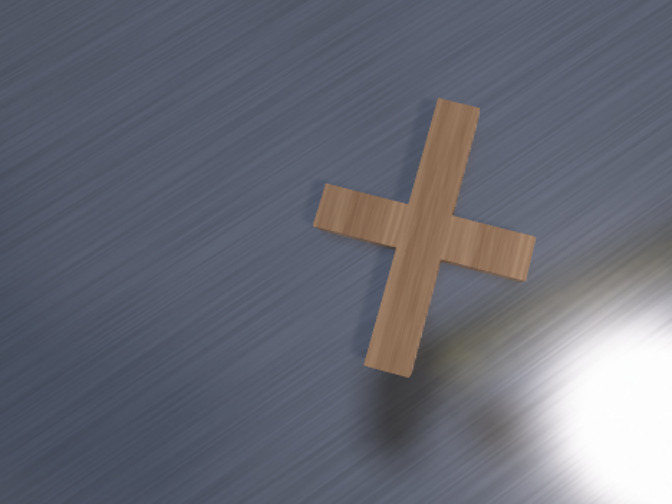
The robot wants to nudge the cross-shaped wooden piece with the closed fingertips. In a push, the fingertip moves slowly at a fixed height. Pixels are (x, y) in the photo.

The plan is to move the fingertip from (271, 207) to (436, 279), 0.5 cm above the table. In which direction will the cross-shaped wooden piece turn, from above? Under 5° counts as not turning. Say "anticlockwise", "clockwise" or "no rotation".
anticlockwise
